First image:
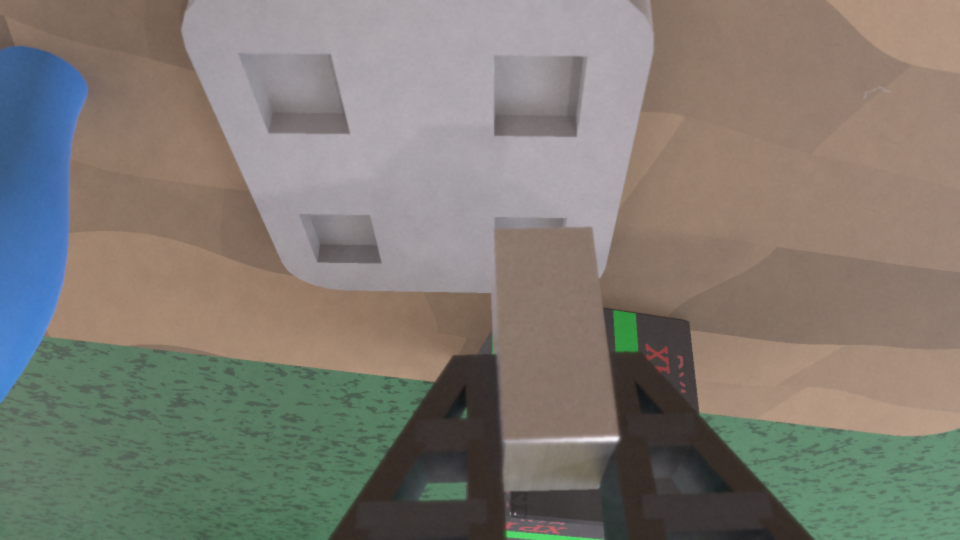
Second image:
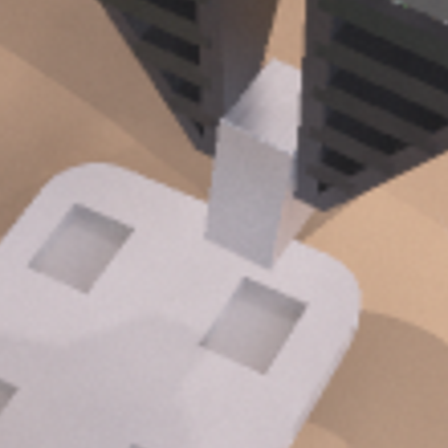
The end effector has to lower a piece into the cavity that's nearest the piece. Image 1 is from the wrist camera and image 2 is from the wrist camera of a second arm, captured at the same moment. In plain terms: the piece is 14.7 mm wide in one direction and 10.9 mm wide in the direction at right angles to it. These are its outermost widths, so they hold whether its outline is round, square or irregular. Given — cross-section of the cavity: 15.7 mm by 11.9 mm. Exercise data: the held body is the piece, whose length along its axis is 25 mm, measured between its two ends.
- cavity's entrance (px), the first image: (537, 98)
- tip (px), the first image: (538, 263)
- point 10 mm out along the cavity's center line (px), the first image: (537, 157)
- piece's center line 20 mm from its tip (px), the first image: (551, 422)
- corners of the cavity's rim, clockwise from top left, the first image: (493, 55), (587, 56), (577, 137), (493, 136)
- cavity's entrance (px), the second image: (254, 324)
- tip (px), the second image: (260, 222)
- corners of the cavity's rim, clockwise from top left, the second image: (243, 275), (308, 304), (264, 375), (198, 345)
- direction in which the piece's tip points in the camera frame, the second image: [-0.09, 0.58, 0.81]
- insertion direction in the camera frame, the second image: [-0.02, 0.57, 0.82]
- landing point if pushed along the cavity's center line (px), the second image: (254, 324)
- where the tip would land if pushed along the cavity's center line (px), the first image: (537, 98)
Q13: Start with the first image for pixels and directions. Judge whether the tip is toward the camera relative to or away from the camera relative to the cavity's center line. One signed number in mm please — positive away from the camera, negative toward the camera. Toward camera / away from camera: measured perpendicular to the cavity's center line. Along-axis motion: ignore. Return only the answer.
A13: -0.1
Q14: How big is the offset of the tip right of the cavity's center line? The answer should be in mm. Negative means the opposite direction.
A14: 0.0
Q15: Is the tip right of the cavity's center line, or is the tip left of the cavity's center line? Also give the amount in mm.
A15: 0.0 mm
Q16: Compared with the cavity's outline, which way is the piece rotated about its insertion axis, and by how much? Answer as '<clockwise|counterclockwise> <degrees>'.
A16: clockwise 1.6
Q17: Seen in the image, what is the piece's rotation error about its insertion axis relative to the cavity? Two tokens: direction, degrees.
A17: clockwise 1.6
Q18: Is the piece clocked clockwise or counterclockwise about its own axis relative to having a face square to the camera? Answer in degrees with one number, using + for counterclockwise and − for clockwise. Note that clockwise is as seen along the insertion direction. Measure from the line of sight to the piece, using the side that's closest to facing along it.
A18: -6.4
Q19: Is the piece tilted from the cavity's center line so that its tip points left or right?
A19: left
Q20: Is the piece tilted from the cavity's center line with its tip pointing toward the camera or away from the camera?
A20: away
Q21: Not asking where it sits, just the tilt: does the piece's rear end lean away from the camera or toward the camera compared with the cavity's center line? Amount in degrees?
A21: toward, 2.6°
